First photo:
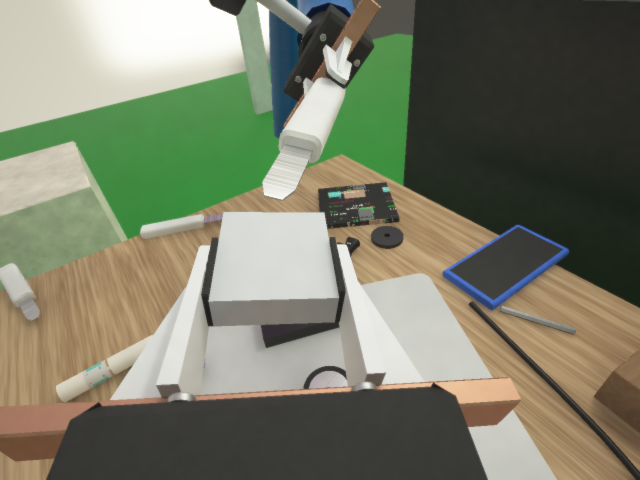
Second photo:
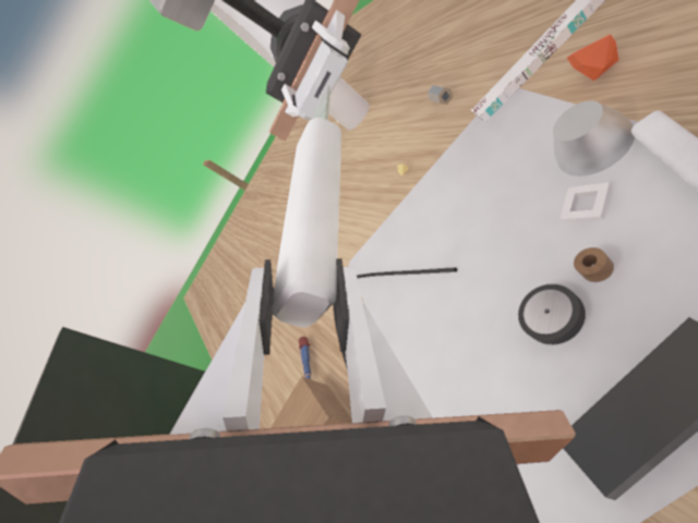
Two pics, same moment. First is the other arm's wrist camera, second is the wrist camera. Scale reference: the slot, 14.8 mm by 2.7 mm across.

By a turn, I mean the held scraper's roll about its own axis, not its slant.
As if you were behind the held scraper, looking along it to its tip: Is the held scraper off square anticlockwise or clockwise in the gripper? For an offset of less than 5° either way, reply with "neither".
clockwise
